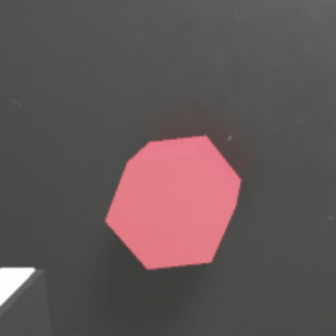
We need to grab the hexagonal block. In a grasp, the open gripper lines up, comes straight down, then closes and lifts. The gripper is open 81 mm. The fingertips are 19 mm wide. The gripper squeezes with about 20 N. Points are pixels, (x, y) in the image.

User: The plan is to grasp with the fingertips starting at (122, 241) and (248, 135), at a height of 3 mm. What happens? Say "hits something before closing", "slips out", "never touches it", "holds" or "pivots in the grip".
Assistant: holds
